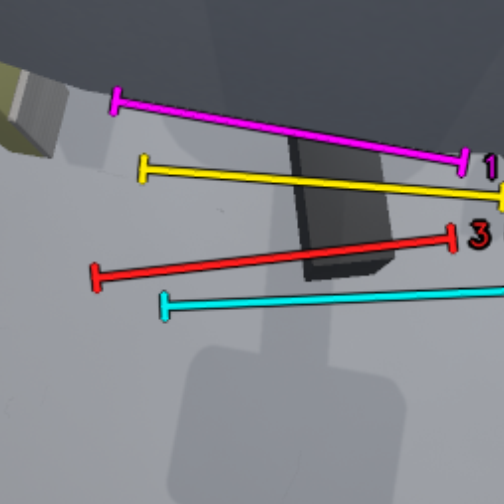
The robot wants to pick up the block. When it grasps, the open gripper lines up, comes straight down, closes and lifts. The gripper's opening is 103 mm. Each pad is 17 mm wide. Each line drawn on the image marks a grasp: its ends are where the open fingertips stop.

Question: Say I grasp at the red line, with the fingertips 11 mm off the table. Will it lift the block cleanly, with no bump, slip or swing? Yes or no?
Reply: Yes
